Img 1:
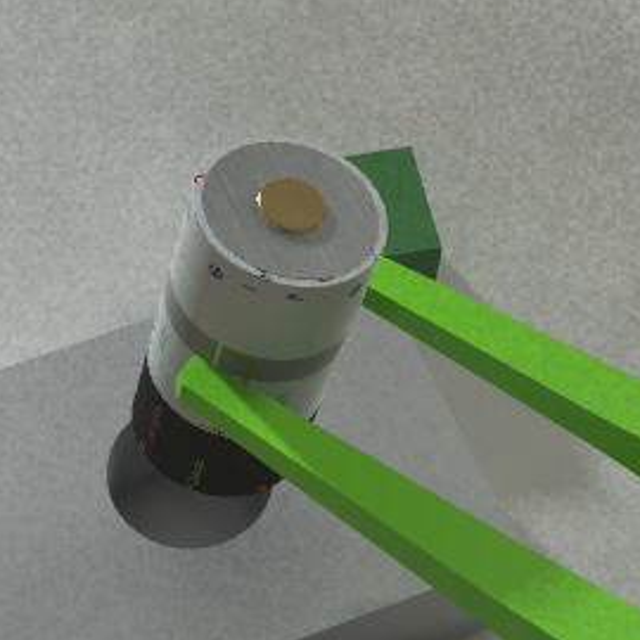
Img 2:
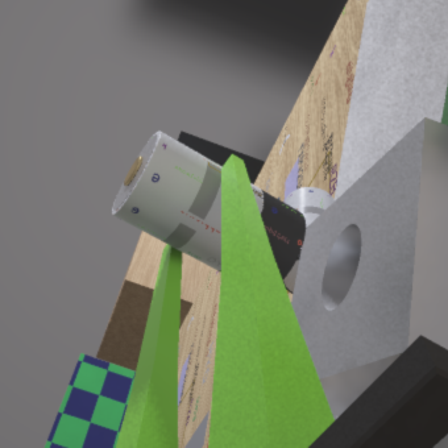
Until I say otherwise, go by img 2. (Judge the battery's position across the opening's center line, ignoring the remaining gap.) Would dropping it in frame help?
No
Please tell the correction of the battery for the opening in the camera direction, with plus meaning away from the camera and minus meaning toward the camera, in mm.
+5.1 mm
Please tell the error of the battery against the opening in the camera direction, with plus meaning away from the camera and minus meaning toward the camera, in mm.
-5.1 mm
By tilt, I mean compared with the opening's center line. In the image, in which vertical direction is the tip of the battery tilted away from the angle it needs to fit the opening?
Down
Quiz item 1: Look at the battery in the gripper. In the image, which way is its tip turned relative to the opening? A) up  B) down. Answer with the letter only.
B
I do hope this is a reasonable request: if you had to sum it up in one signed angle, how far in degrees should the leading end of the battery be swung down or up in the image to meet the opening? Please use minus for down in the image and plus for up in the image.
+8.5°
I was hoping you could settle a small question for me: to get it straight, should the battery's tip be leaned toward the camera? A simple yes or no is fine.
Yes
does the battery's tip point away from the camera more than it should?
yes
